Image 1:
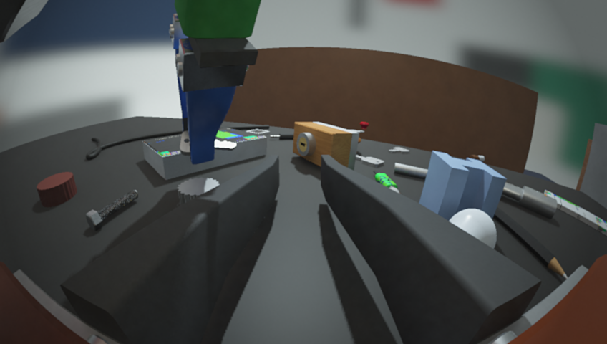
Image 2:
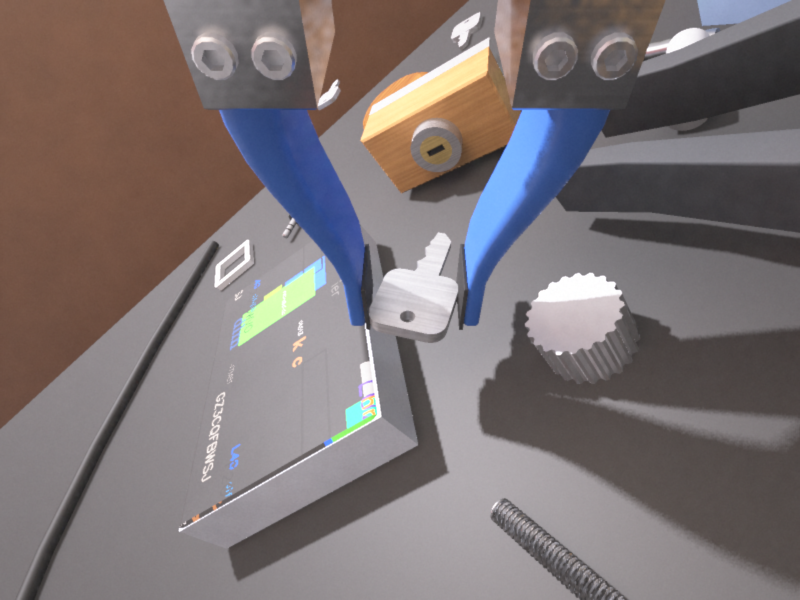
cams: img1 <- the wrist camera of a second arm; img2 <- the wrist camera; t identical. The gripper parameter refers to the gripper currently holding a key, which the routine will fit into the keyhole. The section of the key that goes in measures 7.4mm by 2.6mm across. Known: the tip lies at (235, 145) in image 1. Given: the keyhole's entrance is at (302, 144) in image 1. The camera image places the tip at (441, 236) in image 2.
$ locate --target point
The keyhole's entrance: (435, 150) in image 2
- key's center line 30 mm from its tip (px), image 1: (194, 143)
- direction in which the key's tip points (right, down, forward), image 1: [0.88, 0.04, 0.47]
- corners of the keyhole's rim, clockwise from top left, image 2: (426, 151), (442, 143), (445, 149), (429, 156)
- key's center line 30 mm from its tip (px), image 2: (413, 306)
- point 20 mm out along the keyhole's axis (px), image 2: (430, 179)
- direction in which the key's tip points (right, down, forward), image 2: [0.28, -0.71, 0.65]
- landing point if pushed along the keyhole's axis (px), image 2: (456, 123)
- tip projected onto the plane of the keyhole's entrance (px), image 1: (311, 140)
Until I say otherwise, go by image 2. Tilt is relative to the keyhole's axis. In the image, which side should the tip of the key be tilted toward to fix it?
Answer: Left
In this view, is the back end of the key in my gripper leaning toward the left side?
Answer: Yes
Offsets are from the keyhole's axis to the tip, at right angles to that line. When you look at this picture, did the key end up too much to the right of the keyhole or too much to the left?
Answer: right
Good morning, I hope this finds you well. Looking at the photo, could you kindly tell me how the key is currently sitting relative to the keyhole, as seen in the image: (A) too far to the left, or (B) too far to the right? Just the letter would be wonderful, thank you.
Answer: B
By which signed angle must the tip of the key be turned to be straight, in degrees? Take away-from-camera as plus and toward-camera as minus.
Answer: -1.9°
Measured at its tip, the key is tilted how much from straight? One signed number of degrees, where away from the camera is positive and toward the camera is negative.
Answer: +1.9°
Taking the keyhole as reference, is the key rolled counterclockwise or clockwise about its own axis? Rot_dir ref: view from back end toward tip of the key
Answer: clockwise
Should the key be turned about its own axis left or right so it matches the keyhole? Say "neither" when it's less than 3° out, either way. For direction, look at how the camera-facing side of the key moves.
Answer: left
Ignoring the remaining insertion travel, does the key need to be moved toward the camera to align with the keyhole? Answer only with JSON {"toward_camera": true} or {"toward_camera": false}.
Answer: {"toward_camera": false}
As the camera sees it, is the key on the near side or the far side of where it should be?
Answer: the near side
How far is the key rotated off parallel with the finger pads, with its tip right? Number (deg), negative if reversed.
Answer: +16.5
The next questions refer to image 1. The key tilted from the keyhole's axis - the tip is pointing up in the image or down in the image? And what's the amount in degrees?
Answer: down, 8.7°
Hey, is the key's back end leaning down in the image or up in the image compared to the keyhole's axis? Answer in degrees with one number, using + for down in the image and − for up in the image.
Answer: -8.7
